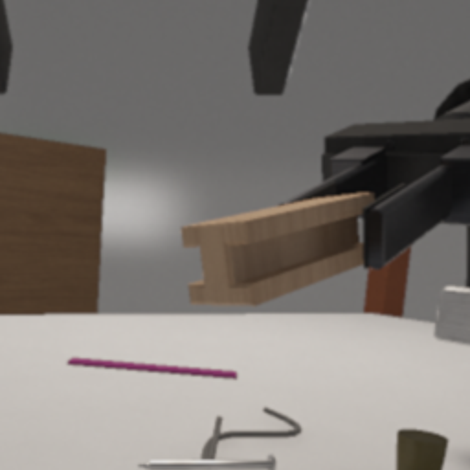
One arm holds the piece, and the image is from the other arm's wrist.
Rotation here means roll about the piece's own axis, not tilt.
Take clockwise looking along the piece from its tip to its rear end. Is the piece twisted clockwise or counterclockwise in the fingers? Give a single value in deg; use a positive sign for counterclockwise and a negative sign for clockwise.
8

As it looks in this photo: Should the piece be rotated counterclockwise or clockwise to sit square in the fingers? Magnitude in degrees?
8 degrees clockwise

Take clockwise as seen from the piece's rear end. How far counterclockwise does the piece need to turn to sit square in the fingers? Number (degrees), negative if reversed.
8

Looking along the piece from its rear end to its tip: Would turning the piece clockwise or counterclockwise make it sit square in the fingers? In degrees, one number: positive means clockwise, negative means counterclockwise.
-8
